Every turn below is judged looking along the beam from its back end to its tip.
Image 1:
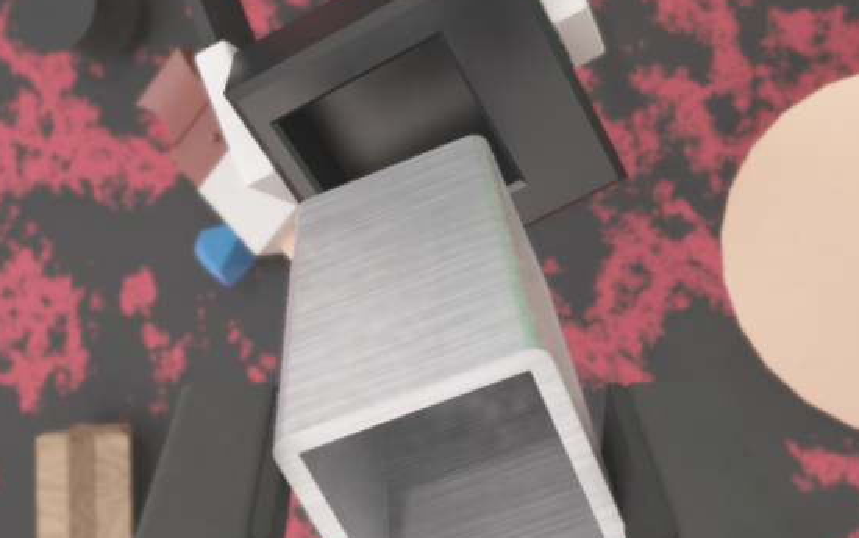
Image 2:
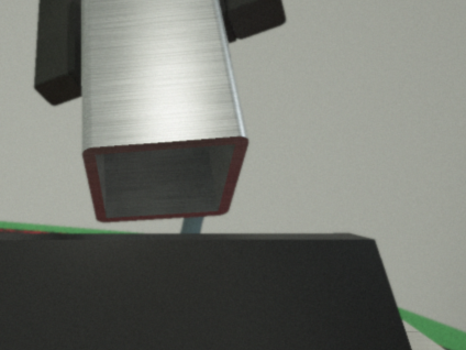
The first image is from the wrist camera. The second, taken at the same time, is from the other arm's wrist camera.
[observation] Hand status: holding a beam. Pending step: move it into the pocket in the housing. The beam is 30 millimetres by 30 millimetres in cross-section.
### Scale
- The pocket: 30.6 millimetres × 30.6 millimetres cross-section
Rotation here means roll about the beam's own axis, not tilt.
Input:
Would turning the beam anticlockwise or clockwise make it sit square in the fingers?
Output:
clockwise
